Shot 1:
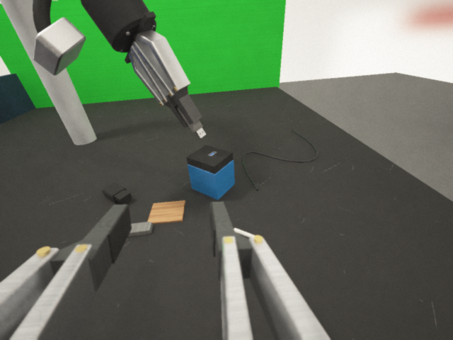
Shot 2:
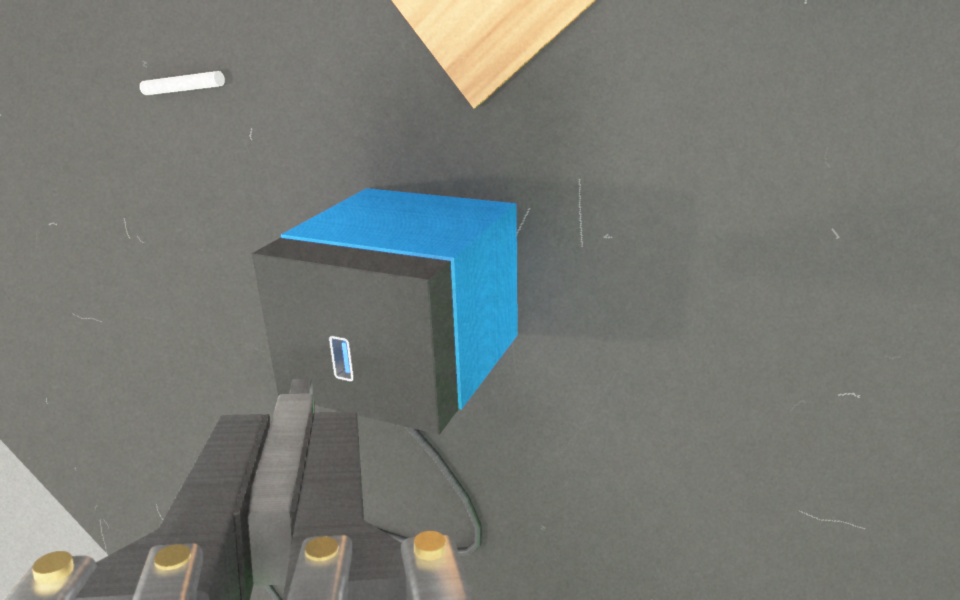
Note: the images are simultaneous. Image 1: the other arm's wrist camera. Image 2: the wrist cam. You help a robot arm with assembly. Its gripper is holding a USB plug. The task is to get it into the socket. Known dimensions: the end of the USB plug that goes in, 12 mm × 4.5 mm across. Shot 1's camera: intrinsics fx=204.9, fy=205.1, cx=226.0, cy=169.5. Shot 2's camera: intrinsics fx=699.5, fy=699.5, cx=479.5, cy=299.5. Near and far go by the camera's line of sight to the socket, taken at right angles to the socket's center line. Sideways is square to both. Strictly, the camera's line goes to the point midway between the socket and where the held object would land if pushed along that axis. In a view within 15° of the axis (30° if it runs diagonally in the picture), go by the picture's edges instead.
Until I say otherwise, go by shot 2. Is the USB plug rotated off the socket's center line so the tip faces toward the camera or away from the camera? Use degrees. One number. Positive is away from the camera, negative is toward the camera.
28
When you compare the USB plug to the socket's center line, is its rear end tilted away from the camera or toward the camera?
Toward
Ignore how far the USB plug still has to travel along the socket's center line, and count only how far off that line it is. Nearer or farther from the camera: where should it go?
farther
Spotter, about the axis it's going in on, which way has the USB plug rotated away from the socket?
Clockwise
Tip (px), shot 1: [202, 136]
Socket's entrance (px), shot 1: [212, 153]
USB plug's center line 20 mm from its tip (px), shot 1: [195, 125]
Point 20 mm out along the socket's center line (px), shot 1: [211, 142]
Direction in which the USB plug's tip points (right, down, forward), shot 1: [0.53, 0.80, 0.29]
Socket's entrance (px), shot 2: [341, 358]
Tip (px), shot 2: [303, 401]
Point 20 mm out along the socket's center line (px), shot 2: [298, 396]
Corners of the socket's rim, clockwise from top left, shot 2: [331, 337], [346, 340], [351, 379], [336, 376]
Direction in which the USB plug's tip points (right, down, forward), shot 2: [-0.14, -0.32, 0.94]
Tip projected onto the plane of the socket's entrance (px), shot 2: [367, 343]
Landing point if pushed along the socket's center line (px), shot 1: [205, 154]
